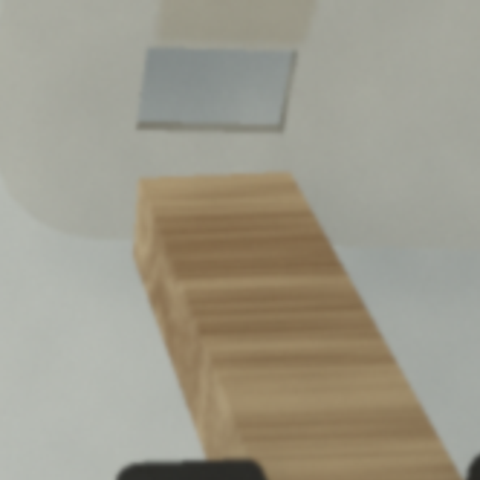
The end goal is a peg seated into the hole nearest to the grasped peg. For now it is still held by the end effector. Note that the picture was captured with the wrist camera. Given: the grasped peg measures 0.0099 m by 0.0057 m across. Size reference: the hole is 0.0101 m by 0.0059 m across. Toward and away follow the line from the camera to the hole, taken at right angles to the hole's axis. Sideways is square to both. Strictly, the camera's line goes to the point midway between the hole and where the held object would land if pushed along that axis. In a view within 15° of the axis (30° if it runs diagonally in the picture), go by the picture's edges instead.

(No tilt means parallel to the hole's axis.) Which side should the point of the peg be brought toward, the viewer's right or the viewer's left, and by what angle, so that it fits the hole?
The viewer's right, 2°
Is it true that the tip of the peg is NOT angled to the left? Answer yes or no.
no
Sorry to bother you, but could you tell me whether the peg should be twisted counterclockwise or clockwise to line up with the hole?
Clockwise
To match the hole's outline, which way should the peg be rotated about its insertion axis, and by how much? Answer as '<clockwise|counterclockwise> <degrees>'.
clockwise 3
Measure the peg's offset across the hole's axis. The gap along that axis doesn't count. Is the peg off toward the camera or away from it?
away
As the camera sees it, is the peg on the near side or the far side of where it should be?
the far side
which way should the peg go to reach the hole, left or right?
right
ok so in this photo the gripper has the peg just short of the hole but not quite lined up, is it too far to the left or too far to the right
too far to the left
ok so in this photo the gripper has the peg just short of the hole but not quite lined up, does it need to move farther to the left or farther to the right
farther to the right
